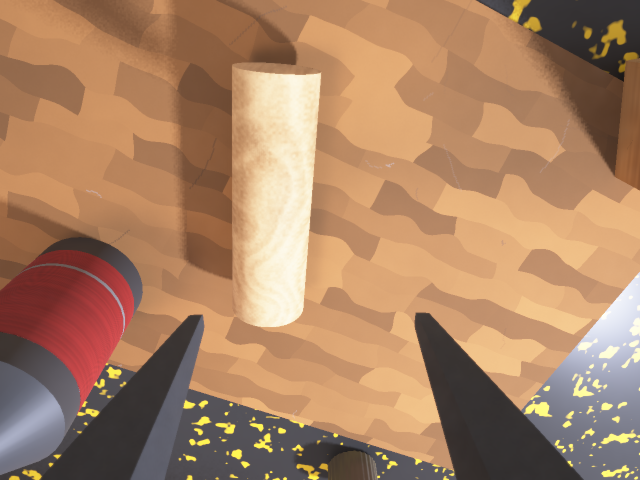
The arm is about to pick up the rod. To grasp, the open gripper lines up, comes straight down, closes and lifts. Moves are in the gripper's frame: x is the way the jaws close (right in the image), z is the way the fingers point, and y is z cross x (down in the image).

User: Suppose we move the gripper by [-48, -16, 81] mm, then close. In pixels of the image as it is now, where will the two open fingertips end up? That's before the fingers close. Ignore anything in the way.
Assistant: [134, 195] and [287, 194]

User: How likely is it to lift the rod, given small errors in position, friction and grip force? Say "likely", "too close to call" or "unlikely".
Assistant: unlikely
